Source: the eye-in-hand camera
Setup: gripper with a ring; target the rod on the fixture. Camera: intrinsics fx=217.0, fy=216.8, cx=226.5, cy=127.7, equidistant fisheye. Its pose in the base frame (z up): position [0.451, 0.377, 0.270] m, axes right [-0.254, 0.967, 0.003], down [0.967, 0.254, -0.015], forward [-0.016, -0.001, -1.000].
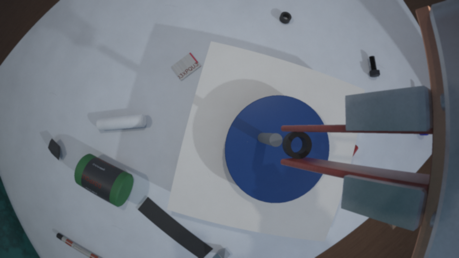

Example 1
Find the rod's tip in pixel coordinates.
(276, 140)
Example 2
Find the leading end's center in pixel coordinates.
(294, 144)
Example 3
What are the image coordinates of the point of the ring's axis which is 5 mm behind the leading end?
(297, 144)
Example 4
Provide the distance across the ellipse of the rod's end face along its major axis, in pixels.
13 px
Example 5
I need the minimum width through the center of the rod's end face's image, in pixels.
13 px
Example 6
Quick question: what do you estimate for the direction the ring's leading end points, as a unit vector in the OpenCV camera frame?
[0.03, 0.02, 1.00]
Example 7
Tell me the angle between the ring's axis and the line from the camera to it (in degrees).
17 degrees
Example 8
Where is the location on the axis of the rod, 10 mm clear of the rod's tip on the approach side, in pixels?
(279, 140)
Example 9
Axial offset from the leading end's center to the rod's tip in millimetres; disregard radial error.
Hard to tell when looking along the axis: probably 4 to 19 mm. A look from the side would settle it.
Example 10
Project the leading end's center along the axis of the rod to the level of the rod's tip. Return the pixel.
(288, 143)
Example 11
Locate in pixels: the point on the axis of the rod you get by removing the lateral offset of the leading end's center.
(281, 141)
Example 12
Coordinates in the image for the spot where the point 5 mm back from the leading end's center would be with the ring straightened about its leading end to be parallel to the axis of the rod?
(297, 144)
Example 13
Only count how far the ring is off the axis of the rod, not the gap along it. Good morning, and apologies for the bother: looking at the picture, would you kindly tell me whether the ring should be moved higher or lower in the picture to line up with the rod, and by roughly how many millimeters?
Higher, by 2 mm
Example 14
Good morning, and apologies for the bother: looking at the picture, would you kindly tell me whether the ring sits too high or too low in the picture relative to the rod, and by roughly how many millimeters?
Too low, by 2 mm
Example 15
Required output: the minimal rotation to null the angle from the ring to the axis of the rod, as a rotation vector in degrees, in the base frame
[-2, 0, 0]
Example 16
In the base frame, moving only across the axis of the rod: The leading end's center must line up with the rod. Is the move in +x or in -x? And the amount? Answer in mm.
0 mm
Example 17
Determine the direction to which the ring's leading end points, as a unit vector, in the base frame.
[-0.01, 0.03, -1.00]
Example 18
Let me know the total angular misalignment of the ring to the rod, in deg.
2 degrees
